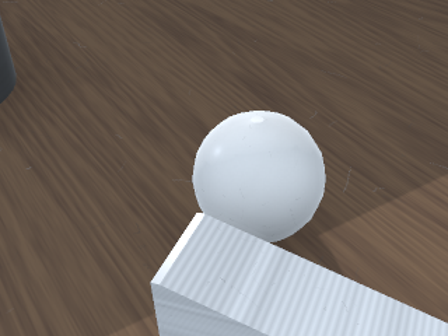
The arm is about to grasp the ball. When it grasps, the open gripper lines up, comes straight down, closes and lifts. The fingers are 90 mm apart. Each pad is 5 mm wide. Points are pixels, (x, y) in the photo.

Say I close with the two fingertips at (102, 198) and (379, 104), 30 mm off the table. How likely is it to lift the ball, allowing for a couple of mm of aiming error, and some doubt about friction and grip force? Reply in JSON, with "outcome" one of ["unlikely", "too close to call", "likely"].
{"outcome": "too close to call"}
